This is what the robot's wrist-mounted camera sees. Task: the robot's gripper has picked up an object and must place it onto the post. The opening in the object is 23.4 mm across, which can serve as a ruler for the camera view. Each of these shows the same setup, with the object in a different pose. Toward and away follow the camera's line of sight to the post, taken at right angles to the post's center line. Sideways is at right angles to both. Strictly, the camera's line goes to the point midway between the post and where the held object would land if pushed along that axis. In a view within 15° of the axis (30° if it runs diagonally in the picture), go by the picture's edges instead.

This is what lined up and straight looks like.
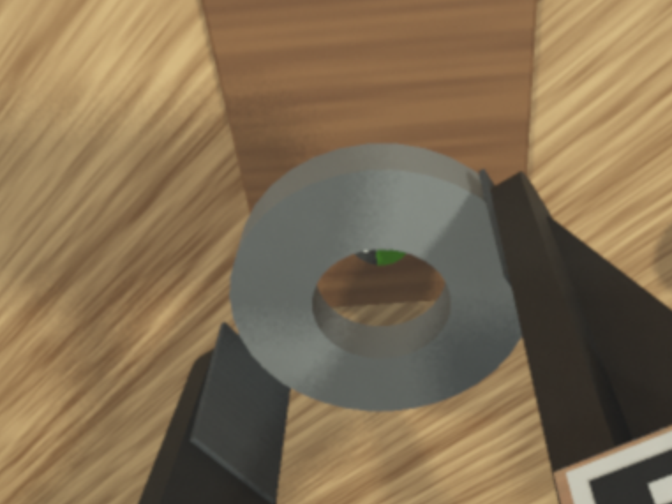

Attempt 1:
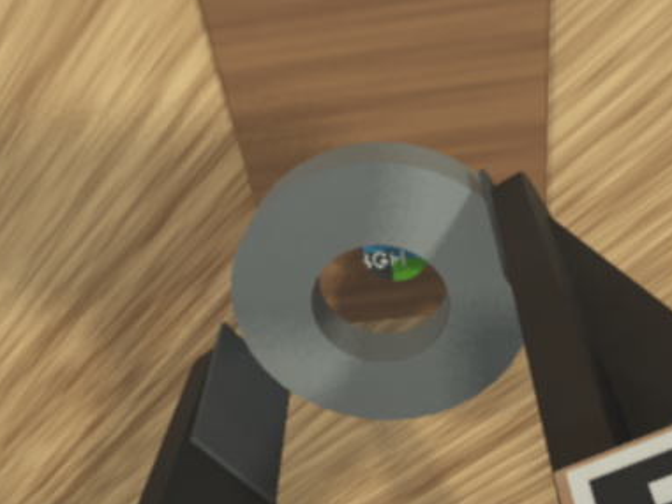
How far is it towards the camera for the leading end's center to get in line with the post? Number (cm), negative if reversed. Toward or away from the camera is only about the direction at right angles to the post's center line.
0.10

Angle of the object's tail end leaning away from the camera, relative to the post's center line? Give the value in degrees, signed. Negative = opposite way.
-5
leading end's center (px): [383, 279]

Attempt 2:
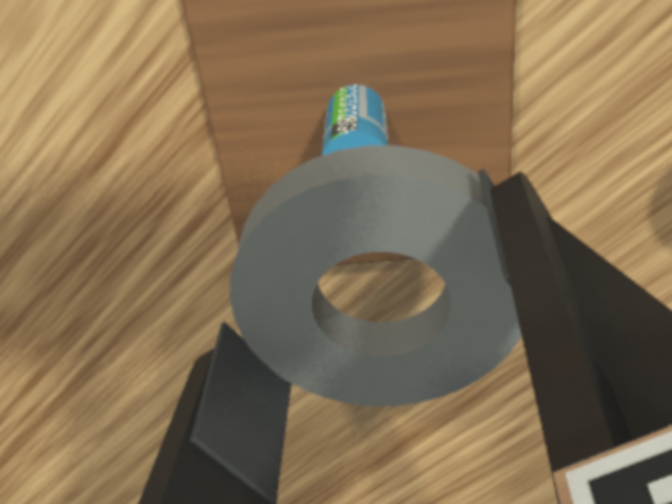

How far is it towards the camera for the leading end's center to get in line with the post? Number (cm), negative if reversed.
1.61

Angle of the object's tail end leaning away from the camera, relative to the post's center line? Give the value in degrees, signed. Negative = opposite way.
6
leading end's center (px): [381, 273]

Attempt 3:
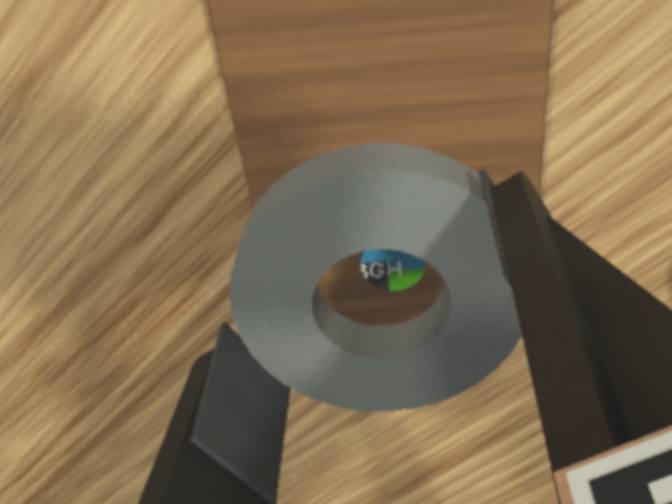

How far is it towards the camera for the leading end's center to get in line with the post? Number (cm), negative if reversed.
-0.25

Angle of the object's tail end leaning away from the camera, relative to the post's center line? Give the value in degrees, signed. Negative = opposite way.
0
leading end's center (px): [381, 275]

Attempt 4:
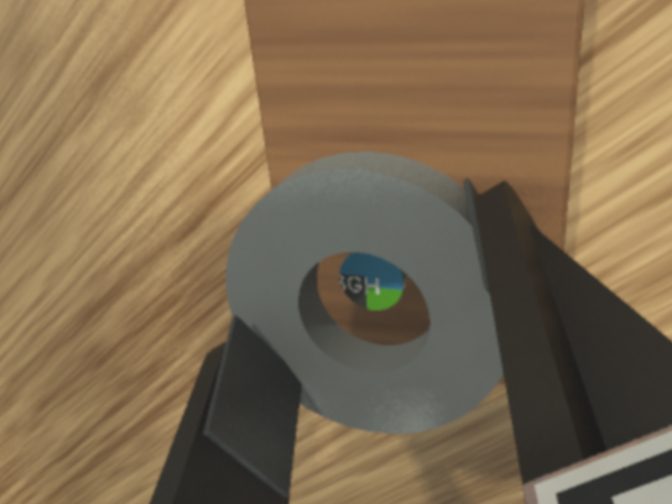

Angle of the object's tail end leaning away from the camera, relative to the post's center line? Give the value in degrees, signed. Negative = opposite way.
0
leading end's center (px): [378, 290]

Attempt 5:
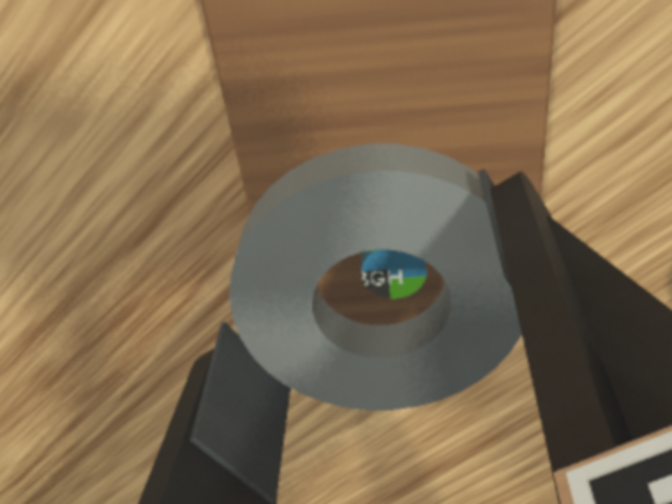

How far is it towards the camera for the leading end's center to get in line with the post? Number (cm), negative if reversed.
-0.30

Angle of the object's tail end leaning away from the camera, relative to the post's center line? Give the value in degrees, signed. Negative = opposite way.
0
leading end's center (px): [380, 275]

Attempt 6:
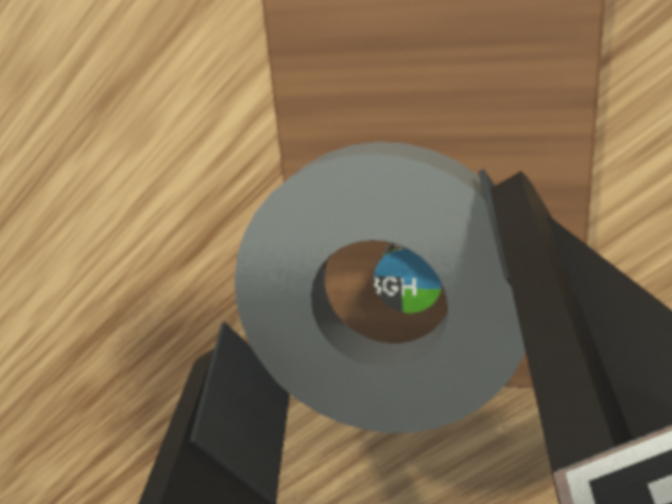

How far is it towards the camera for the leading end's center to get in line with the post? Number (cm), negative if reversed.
0.21

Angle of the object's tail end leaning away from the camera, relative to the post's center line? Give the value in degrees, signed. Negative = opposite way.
0
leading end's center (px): [388, 285]

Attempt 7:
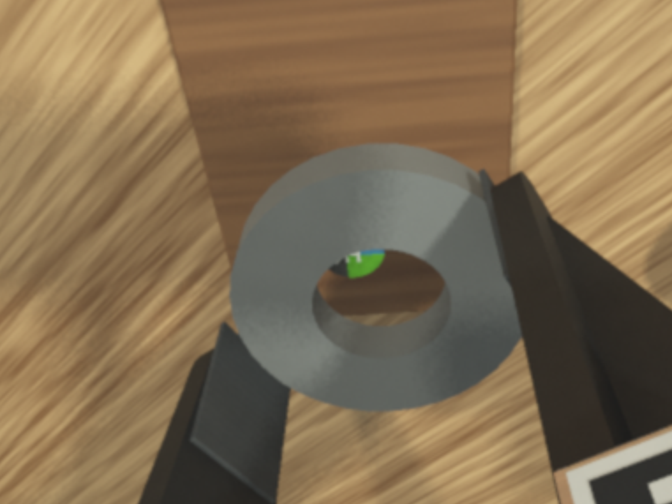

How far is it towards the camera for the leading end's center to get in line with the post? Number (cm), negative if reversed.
0.29

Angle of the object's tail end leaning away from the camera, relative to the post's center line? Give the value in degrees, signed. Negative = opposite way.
0
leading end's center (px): [381, 275]
